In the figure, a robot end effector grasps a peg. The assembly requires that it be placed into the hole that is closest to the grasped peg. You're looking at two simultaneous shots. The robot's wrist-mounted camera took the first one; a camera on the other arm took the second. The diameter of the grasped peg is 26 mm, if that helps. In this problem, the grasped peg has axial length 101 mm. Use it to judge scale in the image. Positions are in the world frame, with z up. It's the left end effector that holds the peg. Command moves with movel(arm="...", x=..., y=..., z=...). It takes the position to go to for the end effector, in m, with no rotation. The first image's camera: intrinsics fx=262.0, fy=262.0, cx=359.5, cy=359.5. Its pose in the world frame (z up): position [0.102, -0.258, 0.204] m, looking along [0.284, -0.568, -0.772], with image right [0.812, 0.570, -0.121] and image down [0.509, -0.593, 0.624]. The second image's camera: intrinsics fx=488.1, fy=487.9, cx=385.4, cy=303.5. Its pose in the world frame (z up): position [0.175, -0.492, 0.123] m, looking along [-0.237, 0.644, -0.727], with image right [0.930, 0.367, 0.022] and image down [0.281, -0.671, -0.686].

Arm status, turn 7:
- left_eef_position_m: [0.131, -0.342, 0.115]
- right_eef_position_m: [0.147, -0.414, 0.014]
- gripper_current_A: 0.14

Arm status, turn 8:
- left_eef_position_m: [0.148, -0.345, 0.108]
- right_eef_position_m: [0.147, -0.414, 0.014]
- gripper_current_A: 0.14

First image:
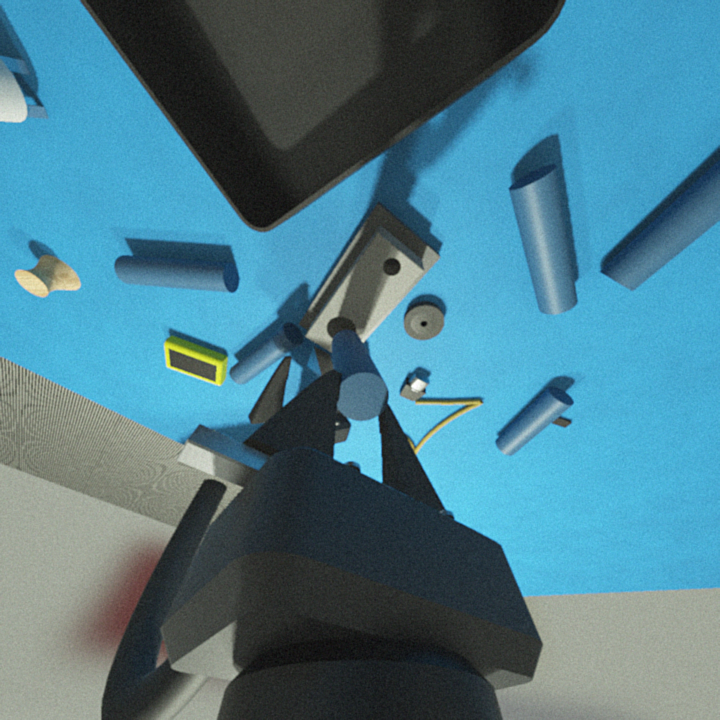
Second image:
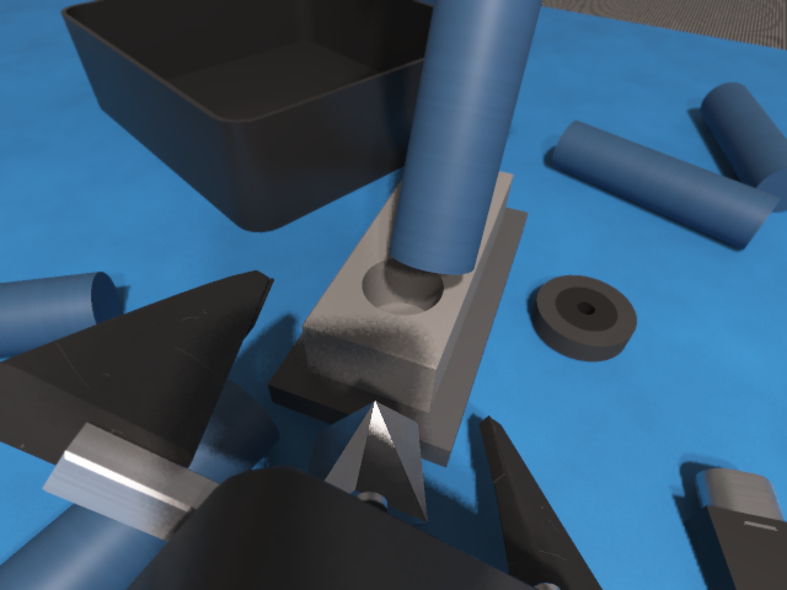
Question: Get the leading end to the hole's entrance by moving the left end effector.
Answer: movel(arm="left", x=0.139, y=-0.345, z=0.093)
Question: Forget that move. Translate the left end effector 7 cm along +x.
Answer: movel(arm="left", x=0.218, y=-0.345, z=0.108)
